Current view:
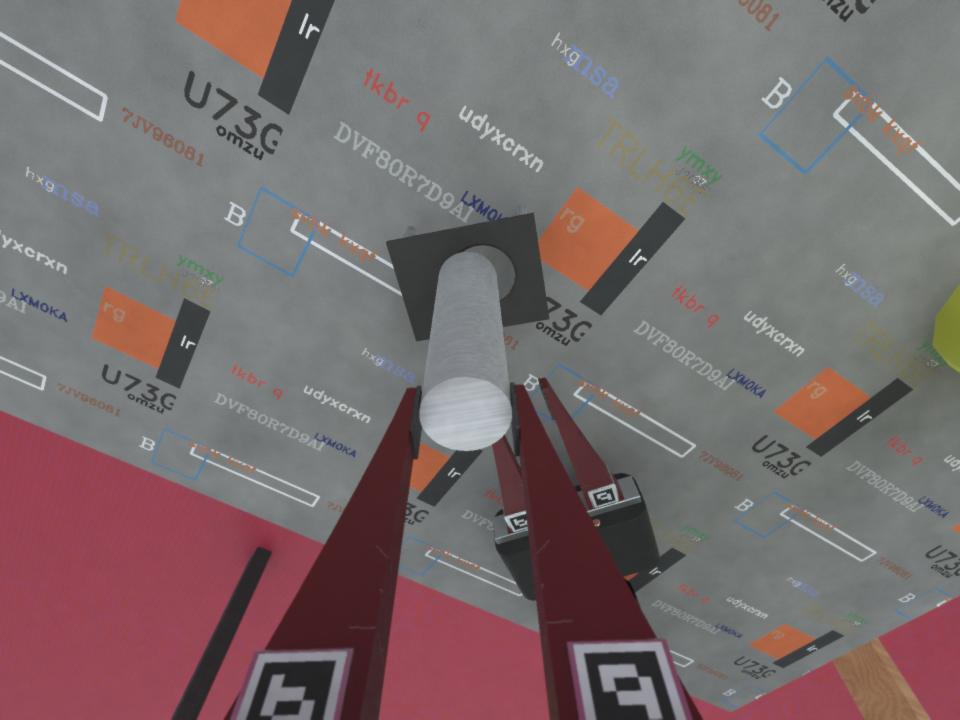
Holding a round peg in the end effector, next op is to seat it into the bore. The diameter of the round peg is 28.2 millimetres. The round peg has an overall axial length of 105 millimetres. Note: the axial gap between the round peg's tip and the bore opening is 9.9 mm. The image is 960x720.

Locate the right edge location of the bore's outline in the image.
(514, 281)

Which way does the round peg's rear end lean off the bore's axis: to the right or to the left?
right

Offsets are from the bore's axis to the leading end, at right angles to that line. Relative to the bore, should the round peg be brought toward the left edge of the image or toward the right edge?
It should be brought toward the right edge.

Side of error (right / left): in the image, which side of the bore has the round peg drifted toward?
Left

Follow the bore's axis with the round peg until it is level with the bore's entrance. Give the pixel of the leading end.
(468, 272)

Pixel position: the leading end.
(467, 279)

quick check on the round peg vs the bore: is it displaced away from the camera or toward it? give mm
toward the camera, 2.2 mm

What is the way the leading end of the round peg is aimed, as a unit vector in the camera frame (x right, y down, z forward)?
[-0.01, -0.53, 0.85]

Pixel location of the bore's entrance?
(482, 277)

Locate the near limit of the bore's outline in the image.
(486, 246)
